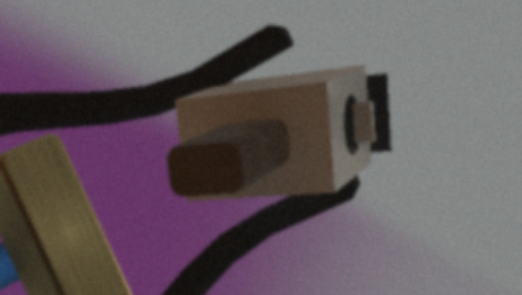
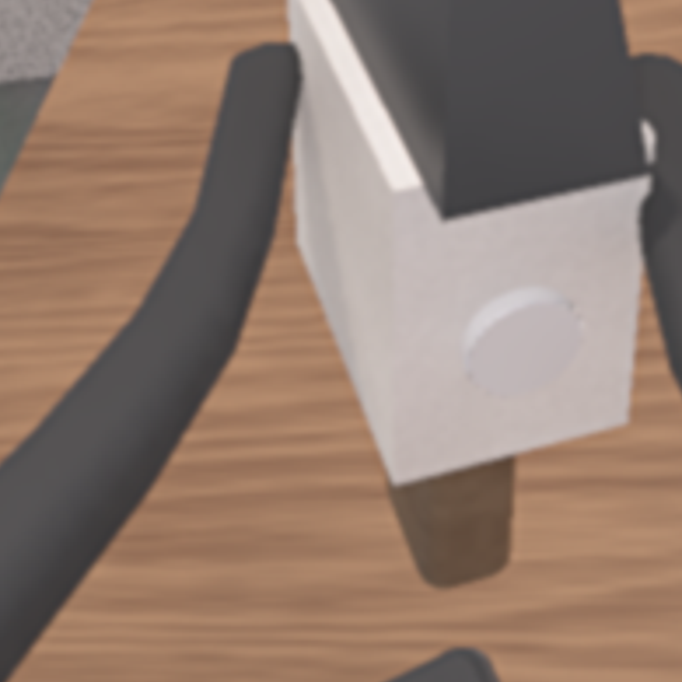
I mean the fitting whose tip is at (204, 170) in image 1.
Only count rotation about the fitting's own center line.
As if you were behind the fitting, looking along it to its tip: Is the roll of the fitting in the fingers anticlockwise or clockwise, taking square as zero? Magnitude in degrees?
21° anticlockwise
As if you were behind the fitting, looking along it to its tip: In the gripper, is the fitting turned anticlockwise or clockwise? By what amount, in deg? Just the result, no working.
21° anticlockwise
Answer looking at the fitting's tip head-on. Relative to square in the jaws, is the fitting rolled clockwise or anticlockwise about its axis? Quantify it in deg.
21° clockwise
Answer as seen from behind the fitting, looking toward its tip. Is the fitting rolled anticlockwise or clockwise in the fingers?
Anticlockwise
